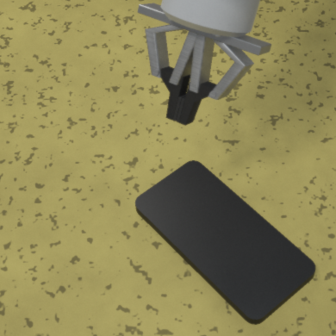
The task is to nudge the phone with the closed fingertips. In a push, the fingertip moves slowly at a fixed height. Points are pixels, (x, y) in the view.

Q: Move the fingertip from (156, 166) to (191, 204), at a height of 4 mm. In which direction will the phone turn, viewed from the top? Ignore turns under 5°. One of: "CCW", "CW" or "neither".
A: neither
